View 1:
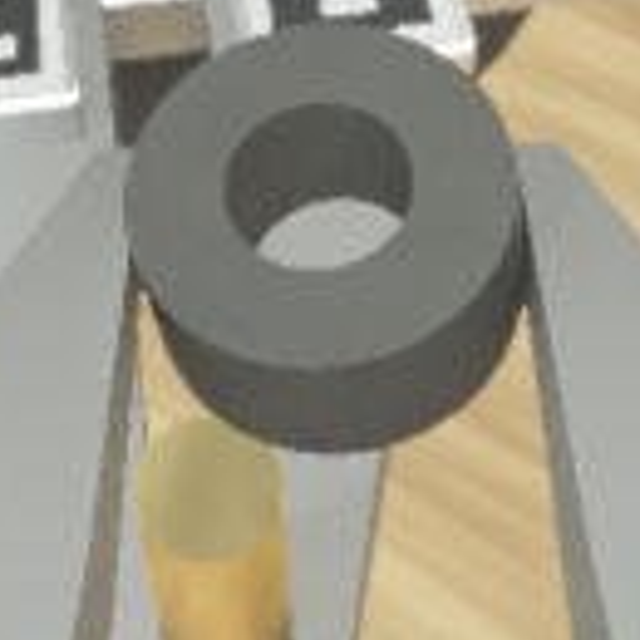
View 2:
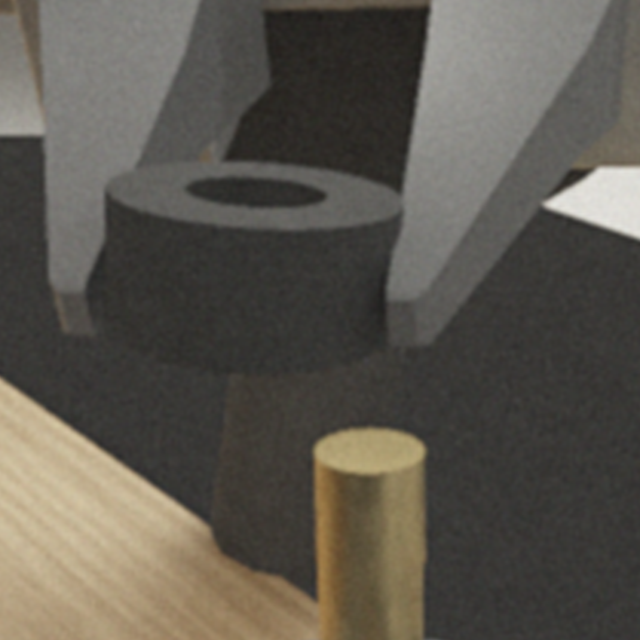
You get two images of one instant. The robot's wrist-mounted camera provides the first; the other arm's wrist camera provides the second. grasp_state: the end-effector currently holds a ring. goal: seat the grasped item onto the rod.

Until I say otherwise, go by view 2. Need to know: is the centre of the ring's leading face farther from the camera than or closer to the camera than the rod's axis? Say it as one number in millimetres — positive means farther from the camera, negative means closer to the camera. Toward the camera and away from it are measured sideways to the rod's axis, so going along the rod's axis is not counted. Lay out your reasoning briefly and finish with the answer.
View 2: leading end at (249, 325), rod at (369, 450)
View 1: leading end at (338, 278), rod at (208, 487)
Let g be the gap along the axis, d the offset away from view 2's camera, and s the offset to the right in view 2
s ≈ -8.3 mm
In view 2 it looks 8.6 mm out along the axis: 0.92 g + 0.4 d + 0.02 s = 8.6
In view 1 it looks 9.2 mm out along the axis: 0.41 g - 0.91 d - 0.03 s = 9.2
Solving: g = 11.5 mm, d = -4.6 mm
Answer: -4.6
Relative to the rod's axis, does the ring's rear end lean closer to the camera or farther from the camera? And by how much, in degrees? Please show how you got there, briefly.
Leading end at (249, 325)
10 mm back along its center line: (256, 179)
If it were straight, that would be at (242, 178)
The difference has a component of 0.5 px closer to the camera
At about 2.92 px/mm, that's 0.5 / 2.92 = 0.2 mm
Its rear end leans asin(0.2 / 10) = 1° that way, so its leading end points farther from the camera
Answer: Closer, 1°
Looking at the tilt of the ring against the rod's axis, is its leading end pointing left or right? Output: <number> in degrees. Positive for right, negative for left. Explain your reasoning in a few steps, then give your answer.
Leading end at (249, 325)
10 mm back along its center line: (256, 179)
If it were straight, that would be at (242, 178)
The difference has a component of 14.5 px right
At about 15.36 px/mm, that's 14.5 / 15.36 = 0.9 mm
Its rear end leans asin(0.9 / 10) = 5° that way, so its leading end points left
Answer: -5
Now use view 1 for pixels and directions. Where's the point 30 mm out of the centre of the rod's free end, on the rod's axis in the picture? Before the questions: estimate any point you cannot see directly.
(168, 188)
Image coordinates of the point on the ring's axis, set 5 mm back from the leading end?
(327, 228)
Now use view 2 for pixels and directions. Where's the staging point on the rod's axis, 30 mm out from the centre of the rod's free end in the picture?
(365, 32)
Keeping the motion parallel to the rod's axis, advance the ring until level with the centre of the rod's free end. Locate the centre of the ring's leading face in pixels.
(256, 478)
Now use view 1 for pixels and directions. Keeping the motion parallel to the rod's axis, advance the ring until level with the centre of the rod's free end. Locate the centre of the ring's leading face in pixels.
(340, 382)
